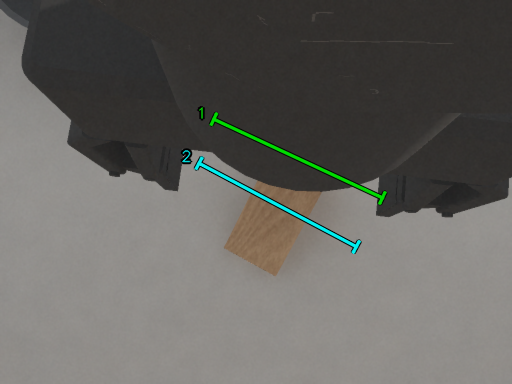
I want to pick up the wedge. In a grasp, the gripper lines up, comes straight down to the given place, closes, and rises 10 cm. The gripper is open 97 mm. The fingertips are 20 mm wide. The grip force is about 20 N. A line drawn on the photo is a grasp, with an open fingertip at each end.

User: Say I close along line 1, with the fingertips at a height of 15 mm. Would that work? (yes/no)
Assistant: yes
